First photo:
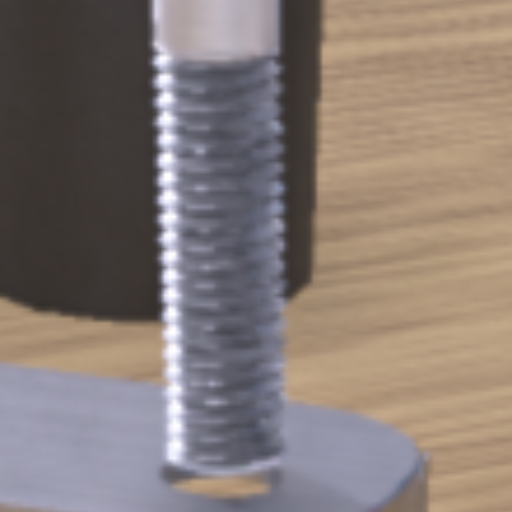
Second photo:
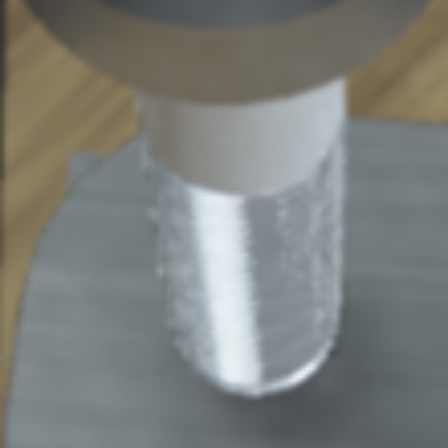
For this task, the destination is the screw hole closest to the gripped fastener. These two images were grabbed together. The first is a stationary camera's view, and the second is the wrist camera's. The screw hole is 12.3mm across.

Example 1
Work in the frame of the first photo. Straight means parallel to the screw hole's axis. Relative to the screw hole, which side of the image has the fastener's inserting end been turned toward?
Right
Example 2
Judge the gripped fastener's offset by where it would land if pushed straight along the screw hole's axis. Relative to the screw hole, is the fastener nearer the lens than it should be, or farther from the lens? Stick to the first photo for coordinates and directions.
Farther
